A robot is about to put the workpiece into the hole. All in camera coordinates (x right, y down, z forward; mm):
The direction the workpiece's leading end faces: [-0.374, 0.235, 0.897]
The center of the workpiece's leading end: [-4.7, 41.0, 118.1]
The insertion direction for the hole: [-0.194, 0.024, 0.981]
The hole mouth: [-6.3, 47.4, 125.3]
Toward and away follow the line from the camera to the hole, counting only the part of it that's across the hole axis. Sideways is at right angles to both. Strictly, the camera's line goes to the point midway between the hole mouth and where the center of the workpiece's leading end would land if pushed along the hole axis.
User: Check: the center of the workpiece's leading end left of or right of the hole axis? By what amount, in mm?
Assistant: 2.7 mm right
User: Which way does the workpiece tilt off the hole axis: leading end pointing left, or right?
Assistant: left
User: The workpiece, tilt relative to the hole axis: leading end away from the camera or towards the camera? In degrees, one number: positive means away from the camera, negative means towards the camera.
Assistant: 7
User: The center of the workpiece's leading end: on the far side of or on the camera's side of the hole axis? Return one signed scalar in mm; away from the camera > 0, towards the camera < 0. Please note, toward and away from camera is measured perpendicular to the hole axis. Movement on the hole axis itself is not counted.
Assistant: -5.6
